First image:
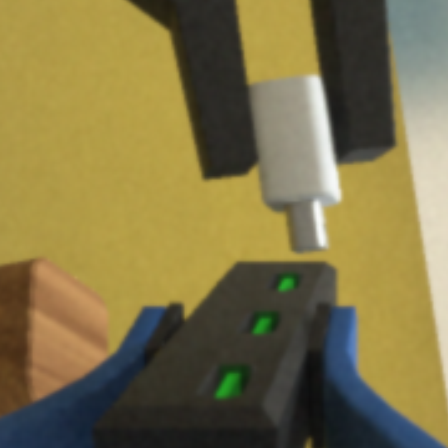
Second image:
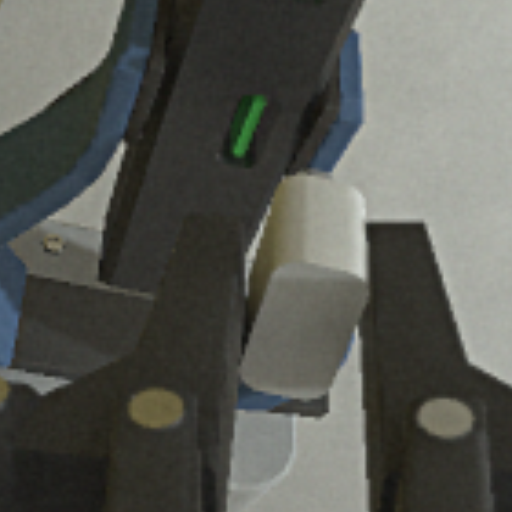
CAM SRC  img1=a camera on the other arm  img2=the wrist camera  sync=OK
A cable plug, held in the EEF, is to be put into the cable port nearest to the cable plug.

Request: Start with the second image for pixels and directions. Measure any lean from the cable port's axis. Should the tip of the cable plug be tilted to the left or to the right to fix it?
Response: The tip should be tilted to the left.

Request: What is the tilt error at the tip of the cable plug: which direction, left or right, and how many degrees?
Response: Right, 3.8°

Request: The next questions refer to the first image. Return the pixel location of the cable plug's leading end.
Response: x=310, y=250

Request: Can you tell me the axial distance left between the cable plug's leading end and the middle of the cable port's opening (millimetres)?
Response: 11.4 mm

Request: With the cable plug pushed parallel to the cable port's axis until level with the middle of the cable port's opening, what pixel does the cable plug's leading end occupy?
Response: x=311, y=323

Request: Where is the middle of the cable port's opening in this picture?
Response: x=261, y=321

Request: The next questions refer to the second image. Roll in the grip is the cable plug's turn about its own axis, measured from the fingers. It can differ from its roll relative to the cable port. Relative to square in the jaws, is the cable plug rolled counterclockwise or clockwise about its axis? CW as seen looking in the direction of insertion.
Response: clockwise

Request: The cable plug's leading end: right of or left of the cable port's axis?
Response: right

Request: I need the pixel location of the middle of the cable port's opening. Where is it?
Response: x=248, y=132

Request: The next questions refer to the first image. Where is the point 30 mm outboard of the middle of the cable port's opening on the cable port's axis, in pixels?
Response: x=256, y=126

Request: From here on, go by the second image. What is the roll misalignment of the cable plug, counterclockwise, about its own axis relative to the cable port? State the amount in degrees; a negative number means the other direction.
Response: 2.7

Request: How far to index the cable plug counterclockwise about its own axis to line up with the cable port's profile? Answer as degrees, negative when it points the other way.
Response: -2.7

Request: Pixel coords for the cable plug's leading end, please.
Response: x=305, y=211

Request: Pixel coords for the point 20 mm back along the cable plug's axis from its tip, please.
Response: x=302, y=308

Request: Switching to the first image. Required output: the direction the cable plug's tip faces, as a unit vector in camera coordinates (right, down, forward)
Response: [0.15, 0.99, -0.06]

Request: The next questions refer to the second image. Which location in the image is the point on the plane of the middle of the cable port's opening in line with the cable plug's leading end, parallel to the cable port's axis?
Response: x=300, y=150

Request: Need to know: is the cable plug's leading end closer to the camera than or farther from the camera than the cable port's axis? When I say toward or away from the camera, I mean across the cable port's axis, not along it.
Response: farther

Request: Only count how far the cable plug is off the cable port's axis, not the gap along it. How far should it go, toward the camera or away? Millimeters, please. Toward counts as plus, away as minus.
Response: +3.7 mm

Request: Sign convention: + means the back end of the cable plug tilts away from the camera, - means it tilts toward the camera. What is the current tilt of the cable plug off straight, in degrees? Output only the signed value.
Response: -14.6

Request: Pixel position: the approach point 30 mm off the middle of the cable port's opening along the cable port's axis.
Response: x=252, y=312

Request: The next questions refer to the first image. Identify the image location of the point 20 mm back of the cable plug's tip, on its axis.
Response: x=291, y=120
